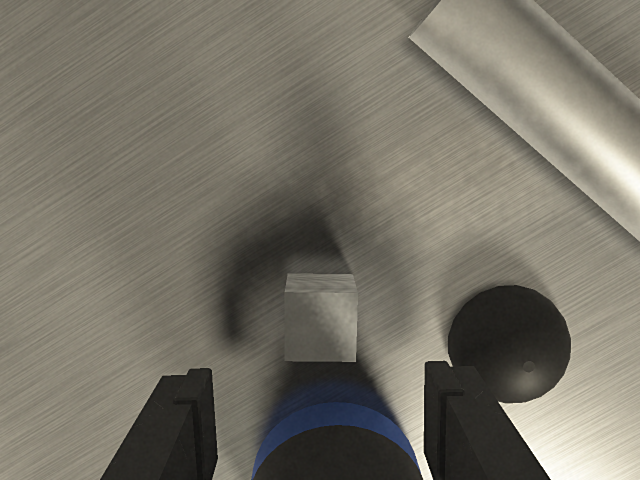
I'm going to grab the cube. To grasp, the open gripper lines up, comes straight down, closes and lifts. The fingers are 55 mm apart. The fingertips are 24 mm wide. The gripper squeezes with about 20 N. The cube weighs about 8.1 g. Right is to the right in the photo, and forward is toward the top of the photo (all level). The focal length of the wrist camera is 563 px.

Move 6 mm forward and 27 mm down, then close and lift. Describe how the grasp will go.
It's held firmly, and lifts cleanly.

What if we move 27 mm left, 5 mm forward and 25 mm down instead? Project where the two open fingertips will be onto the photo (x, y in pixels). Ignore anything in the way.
(140, 360) and (321, 355)
